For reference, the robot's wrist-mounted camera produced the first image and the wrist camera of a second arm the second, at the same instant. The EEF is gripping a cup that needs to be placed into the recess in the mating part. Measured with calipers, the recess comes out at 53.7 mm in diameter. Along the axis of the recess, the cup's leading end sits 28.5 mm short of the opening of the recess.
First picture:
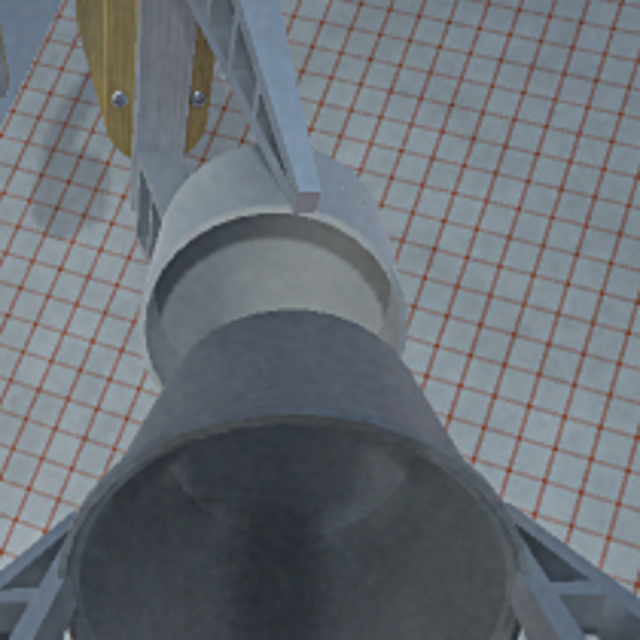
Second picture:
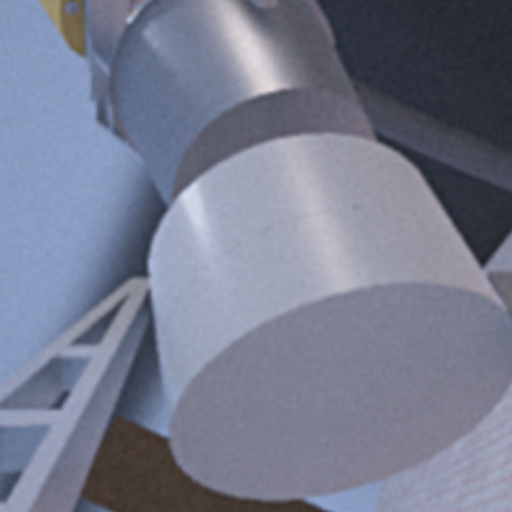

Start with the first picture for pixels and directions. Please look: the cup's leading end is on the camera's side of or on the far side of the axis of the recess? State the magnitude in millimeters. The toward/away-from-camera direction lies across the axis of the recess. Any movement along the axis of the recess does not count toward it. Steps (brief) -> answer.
The first picture: leading end at [289, 435], recess at [271, 340]
The second picture: leading end at [278, 185], recess at [296, 259]
Let g be the gap along the axis, d the offset away from the first picture's camera, and s the offset to the right in the first picture
s ≈ 3.3 mm
In the first picture it looks 17.4 mm out along the axis: 0.51 g + 0.86 d - 0.02 s = 17.4
In the second picture it looks 17.5 mm out along the axis: 0.72 g - 0.28 d - 0.63 s = 17.5
Solving: g = 28.5 mm, d = 3.4 mm
Answer: far side, 3.4 mm
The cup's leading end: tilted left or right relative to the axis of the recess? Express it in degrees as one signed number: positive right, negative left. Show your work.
Leading end at [289, 435]
30 mm back along its center line: [289, 539]
If it were straight, that would be at [292, 552]
The difference has a component of 2.7 px left
At about 6.39 px/mm, that's 2.7 / 6.39 = 0.4 mm
Its rear end leans asin(0.4 / 30) = 1° that way, so its leading end points right
Answer: +1
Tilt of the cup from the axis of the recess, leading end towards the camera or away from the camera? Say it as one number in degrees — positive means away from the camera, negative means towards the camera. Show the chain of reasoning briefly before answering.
If it were straight, the cup would be seen about 38° from end-on
It's seen about 32° from end-on
Its rear end leans 38 - 32 = 6° towards the camera, so its leading end points away from the camera
Answer: +6
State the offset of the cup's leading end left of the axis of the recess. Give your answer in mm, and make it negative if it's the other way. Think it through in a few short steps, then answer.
Leading end at [289, 435], recess at [271, 340]
Gap along the axis ≈ 28.5 mm
Pushed straight in, it lands at [287, 354]
Its miss has a component of 15.3 px right
Scale that way ≈ 4.7 px/mm
Offset = 15.3 / 4.7 = 3.3 mm
Answer: -3.3
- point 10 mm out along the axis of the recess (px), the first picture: [271, 366]
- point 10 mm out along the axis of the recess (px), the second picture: [284, 226]
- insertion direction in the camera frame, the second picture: [0.22, 0.69, -0.69]
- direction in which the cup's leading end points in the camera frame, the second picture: [0.32, 0.69, -0.65]
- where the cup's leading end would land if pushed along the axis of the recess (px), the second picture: [310, 270]
